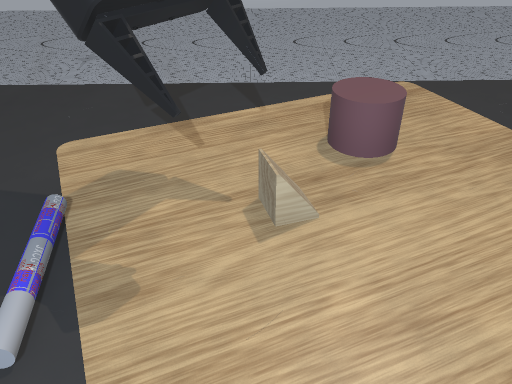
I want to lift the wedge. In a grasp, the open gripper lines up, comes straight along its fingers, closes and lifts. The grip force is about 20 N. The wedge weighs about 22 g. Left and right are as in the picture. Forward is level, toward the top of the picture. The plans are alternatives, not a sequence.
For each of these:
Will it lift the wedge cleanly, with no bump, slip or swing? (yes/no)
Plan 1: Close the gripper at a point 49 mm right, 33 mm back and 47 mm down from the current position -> no
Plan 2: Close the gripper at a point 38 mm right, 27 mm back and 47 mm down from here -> no
